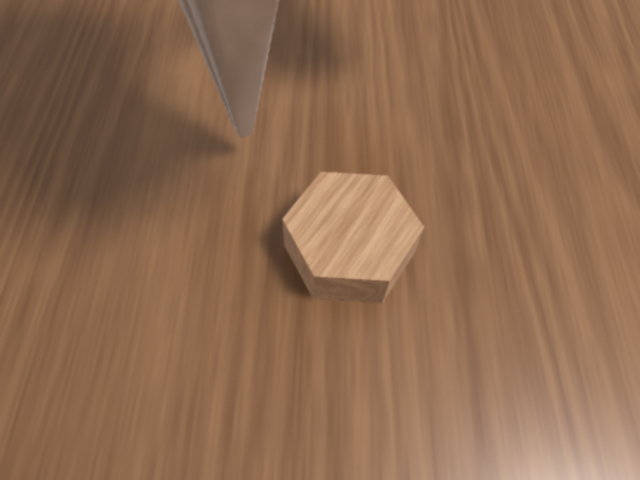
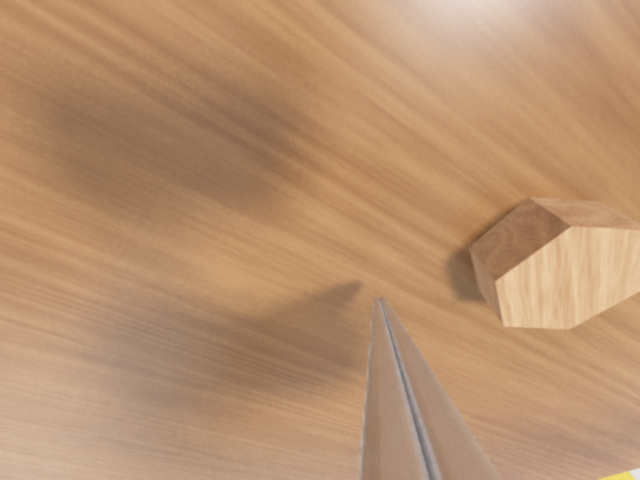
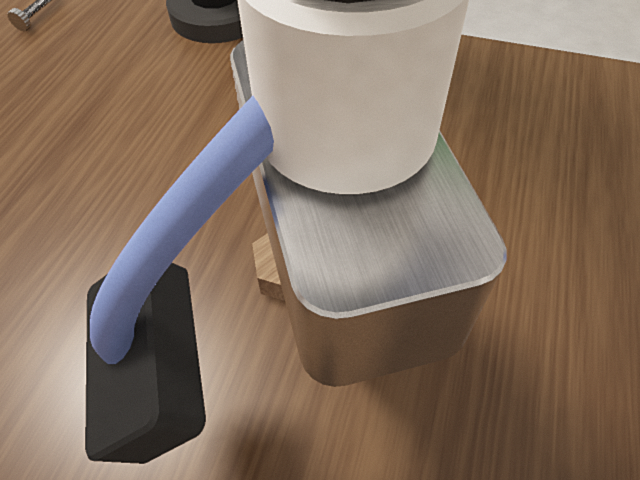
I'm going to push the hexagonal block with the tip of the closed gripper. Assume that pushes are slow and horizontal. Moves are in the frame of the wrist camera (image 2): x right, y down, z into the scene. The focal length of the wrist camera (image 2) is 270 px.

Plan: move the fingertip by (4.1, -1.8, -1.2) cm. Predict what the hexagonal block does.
It slides, and turns clockwise by about 15° (seen from above).

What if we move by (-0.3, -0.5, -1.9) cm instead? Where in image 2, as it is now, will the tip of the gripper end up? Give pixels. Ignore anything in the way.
(382, 298)

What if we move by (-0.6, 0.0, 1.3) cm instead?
(356, 294)

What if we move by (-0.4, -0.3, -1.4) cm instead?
(375, 301)

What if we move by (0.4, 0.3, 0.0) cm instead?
(388, 309)

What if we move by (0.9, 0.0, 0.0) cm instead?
(402, 301)
